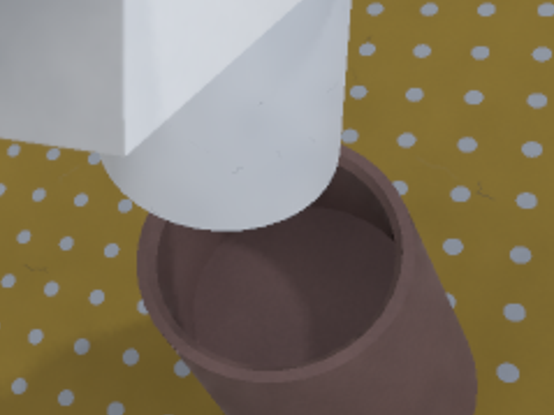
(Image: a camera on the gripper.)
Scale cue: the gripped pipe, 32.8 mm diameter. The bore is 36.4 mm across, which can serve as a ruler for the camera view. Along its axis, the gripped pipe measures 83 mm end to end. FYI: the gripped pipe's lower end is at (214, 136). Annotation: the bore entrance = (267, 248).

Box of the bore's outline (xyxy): [154, 148, 393, 362]
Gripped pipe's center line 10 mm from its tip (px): (213, 86)
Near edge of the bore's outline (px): (327, 348)
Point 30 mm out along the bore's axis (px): (202, 143)
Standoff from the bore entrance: 27.7 mm
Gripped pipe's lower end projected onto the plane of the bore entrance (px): (273, 233)
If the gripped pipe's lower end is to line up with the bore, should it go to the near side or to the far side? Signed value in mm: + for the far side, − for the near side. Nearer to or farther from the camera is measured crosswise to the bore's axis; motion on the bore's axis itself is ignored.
-1.9
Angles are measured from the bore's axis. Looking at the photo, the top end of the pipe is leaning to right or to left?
right
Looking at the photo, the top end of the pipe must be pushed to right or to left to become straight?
left
